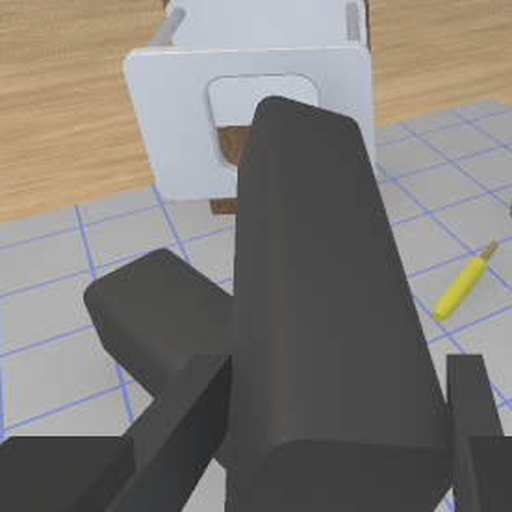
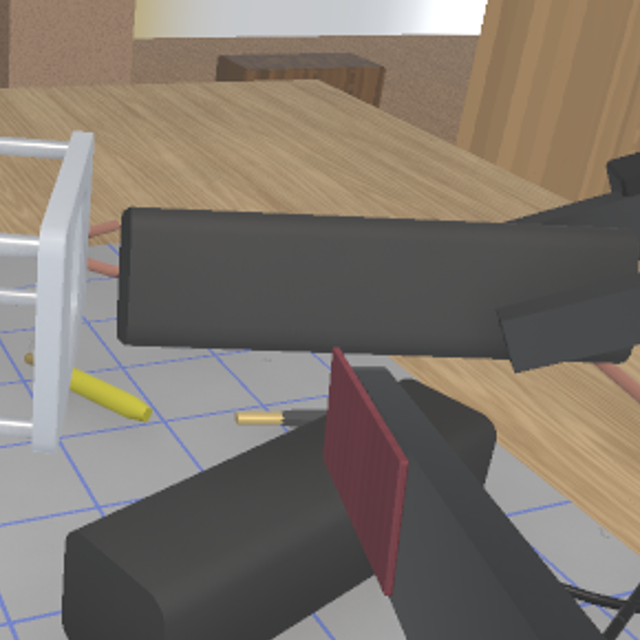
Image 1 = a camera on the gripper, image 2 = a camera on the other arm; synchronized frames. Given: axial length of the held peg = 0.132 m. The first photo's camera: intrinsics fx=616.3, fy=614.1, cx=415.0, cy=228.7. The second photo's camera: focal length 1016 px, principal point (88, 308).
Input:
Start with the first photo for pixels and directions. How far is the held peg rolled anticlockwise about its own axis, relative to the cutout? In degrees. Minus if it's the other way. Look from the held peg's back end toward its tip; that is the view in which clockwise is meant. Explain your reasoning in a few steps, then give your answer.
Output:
Across its tip, its midline runs from (246, 138) to (347, 165)
Matched to the cutout, that would run from (245, 157) to (350, 147)
So it's rolled about 24° clockwise
=> -24

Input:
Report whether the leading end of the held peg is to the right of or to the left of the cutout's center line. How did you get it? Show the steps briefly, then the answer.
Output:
Tip at (299, 152), cutout at (266, 127)
Gap along the axis ≈ 11.7 mm
Pushed straight in, it lands at (300, 136)
Its miss has a component of 34.7 px to the right
Scale that way ≈ 2.86 px/mm
Offset = 34.7 / 2.86 = 12.1 mm
=> Right

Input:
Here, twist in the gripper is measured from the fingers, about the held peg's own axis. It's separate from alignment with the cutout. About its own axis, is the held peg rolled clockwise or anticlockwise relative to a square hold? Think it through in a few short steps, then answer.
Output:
Across its tip, its midline runs from (246, 138) to (347, 165)
Square in the fingers, that would run from (245, 157) to (350, 147)
So it's rolled about 24° clockwise
=> Clockwise

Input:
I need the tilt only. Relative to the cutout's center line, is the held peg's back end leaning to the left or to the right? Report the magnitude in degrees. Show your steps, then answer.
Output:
Tip at (299, 152)
50 mm back along its center line: (309, 236)
If it were straight, that would be at (290, 237)
The difference has a component of 19.1 px to the right
At about 3.6 px/mm, that's 19.1 / 3.6 = 5.3 mm
Its back end leans asin(5.3 / 50) = 6° that way, so its tip points to the left
=> 6 degrees right
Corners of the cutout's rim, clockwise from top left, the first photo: (202, 79), (315, 75), (324, 170), (222, 175)
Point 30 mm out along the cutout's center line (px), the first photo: (258, 170)
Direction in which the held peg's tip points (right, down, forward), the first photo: [-0.21, -0.58, 0.79]
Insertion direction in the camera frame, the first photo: [-0.10, -0.58, 0.81]
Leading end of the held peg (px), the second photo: (123, 275)
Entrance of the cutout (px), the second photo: (77, 275)
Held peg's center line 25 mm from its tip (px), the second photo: (215, 279)
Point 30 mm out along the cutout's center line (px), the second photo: (193, 284)
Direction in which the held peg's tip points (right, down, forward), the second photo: [-1.00, -0.04, -0.05]
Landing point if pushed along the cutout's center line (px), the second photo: (80, 272)
